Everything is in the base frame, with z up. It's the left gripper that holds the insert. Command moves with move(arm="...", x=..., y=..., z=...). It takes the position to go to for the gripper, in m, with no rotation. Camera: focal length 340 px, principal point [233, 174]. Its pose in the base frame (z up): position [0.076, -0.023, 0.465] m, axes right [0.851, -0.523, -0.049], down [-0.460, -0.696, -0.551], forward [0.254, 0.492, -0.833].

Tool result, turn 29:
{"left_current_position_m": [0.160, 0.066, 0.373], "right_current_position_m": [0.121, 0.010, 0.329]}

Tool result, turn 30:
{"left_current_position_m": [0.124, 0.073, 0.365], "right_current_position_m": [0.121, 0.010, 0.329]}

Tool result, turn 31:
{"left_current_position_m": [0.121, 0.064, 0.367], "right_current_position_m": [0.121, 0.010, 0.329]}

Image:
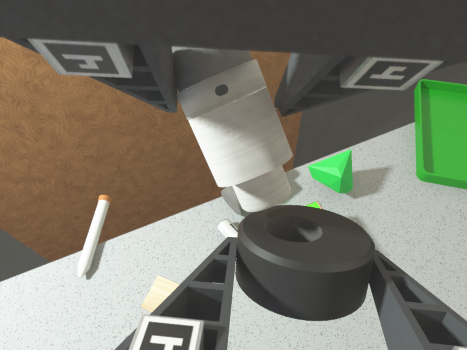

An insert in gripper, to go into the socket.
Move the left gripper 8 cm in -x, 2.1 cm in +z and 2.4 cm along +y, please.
move(arm="left", x=0.041, y=0.088, z=0.388)
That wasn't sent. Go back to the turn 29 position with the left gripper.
move(arm="left", x=0.160, y=0.066, z=0.373)
